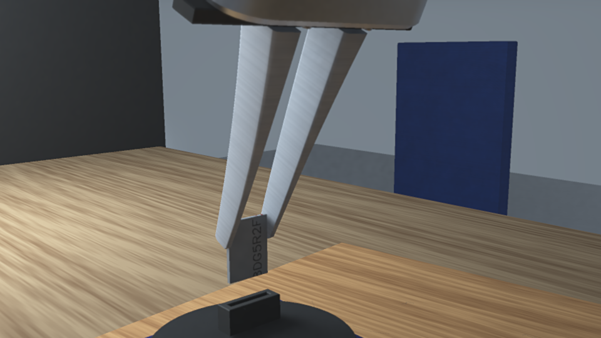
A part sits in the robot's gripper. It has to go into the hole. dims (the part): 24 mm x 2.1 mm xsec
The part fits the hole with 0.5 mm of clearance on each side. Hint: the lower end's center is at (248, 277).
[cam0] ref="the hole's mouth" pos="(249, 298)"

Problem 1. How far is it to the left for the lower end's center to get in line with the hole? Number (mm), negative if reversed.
-0.5
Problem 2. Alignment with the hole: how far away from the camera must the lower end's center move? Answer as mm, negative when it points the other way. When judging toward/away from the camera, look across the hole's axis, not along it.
0.1
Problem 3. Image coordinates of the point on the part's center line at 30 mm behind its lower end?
(246, 221)
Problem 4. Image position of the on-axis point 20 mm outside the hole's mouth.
(248, 262)
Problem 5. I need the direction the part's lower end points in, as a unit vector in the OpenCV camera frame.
[0.00, 0.98, 0.19]
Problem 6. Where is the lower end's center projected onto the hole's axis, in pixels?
(249, 277)
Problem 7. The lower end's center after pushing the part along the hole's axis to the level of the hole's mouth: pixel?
(248, 299)
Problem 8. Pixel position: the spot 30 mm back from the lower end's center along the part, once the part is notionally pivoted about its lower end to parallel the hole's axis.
(246, 221)
